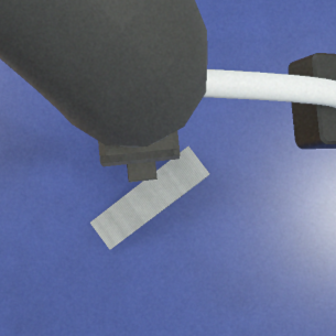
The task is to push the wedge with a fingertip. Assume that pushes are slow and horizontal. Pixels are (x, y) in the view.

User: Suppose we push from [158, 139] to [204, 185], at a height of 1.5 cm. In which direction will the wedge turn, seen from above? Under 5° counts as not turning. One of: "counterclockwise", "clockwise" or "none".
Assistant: clockwise
